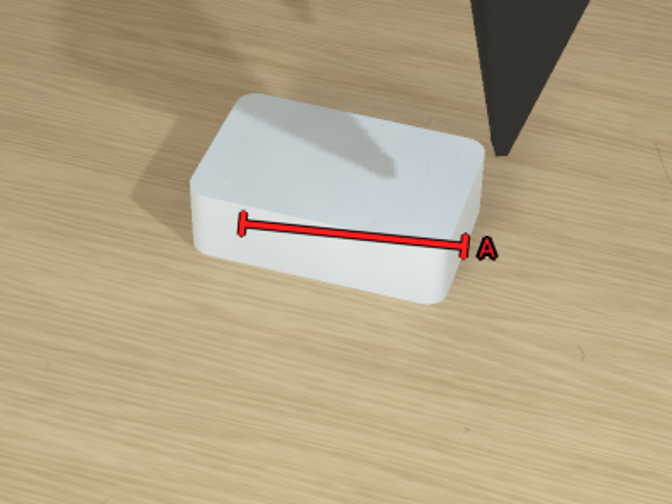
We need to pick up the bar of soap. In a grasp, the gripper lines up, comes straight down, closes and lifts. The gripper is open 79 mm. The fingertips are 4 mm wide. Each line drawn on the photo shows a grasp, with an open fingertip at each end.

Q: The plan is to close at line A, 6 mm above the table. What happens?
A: A finger hits the bar of soap on the way in.
